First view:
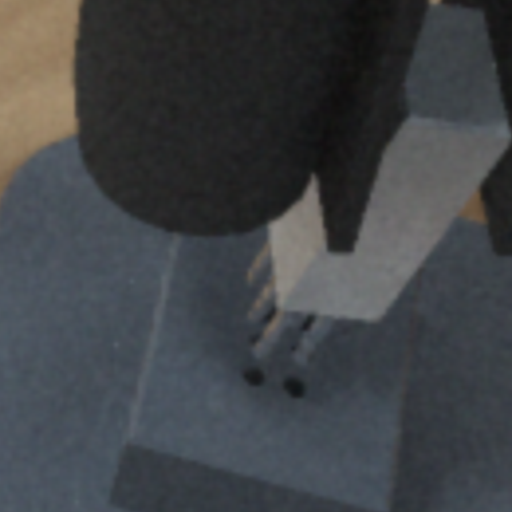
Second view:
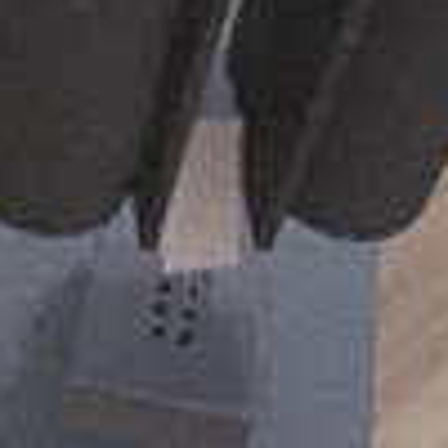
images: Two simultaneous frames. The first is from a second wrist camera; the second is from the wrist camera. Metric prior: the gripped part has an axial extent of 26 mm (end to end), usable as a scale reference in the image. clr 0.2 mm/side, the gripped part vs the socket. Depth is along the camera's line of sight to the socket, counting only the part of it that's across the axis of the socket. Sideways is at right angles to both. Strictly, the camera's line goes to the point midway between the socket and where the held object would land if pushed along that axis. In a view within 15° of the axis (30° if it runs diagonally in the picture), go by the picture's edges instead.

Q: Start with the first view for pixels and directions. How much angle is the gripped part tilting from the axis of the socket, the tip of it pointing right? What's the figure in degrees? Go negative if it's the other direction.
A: -8
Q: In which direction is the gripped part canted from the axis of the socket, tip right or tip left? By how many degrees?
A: 8° left
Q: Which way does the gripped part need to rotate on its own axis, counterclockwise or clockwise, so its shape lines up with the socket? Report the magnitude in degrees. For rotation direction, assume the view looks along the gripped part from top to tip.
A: 15° clockwise
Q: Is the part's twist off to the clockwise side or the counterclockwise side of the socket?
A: counterclockwise
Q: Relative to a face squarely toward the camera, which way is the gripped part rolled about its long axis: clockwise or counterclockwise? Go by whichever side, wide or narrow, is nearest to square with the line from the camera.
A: Counterclockwise
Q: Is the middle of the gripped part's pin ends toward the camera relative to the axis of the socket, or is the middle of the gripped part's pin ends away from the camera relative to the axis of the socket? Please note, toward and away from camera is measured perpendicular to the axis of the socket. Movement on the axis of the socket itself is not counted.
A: Toward
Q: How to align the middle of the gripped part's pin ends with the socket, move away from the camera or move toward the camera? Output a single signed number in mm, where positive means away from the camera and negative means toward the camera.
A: 1.0
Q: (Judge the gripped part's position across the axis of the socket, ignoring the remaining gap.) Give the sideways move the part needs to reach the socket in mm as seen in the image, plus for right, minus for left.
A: +1.0 mm
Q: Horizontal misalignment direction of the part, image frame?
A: left
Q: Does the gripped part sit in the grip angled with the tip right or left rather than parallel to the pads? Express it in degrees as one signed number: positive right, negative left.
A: -11
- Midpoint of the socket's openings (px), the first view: (281, 347)
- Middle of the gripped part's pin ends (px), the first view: (275, 318)
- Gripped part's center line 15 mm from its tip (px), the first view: (367, 181)
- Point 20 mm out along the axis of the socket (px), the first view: (353, 155)
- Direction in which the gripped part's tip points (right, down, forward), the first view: [-0.23, 0.63, 0.74]
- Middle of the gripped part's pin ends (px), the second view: (193, 280)
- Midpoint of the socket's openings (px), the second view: (174, 311)
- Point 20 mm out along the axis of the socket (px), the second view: (207, 174)
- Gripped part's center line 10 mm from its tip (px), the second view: (192, 210)
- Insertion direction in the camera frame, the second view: [0.01, 0.68, 0.73]
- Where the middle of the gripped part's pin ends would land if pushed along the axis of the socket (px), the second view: (187, 305)
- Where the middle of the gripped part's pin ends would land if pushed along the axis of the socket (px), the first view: (262, 354)
